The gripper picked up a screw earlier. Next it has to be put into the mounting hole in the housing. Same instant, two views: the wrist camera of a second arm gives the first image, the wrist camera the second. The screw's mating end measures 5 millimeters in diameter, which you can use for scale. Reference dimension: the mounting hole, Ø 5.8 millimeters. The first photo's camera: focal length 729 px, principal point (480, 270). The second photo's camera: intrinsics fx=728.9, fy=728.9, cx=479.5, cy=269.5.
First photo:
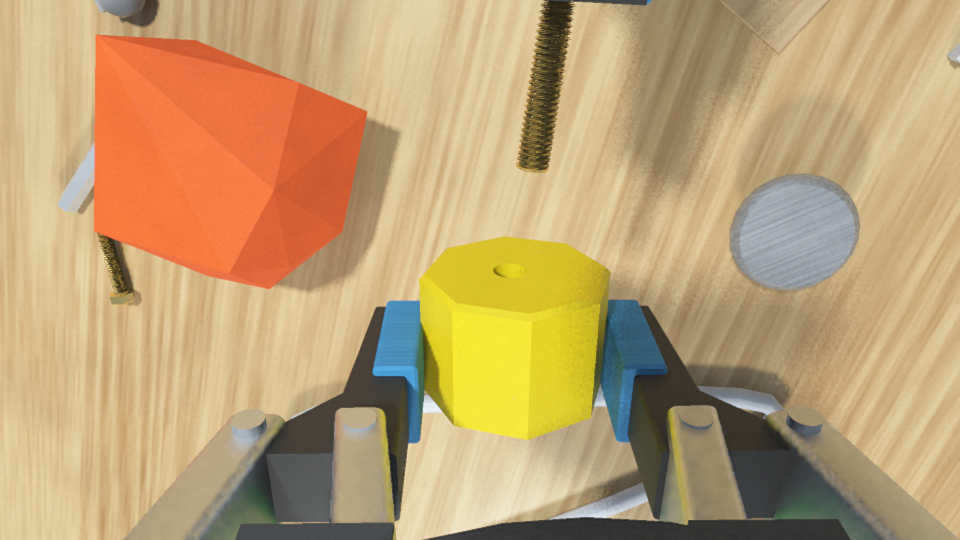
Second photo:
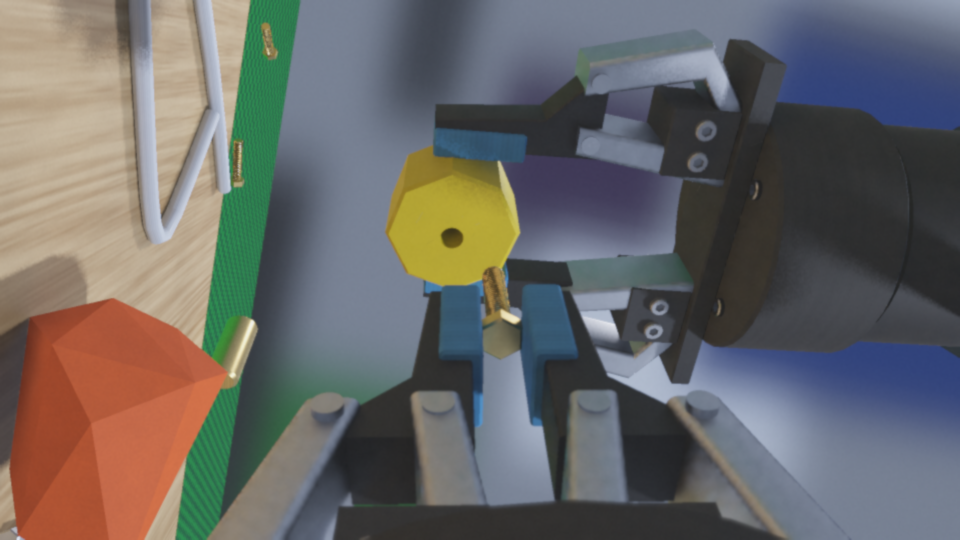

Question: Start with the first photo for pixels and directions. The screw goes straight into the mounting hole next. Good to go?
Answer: No. Swing the screw's back end 7 deg left, pivoting on its leading end. Move the screw 3.0 mm left and 8.8 mm to the far side. Then push it straight in.
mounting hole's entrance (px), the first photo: (509, 270)
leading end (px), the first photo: (531, 168)
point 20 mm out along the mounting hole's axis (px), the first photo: (512, 156)
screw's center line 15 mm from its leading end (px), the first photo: (548, 64)
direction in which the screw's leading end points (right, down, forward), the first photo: [-0.12, 0.90, 0.41]
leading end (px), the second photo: (493, 275)
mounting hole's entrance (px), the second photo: (451, 238)
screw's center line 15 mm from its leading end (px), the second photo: (496, 305)
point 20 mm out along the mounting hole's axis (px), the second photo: (451, 280)
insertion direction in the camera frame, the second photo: [-0.03, -0.51, 0.86]
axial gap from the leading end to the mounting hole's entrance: 20.7 mm
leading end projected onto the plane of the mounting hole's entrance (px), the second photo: (489, 232)
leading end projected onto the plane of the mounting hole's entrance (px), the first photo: (527, 294)
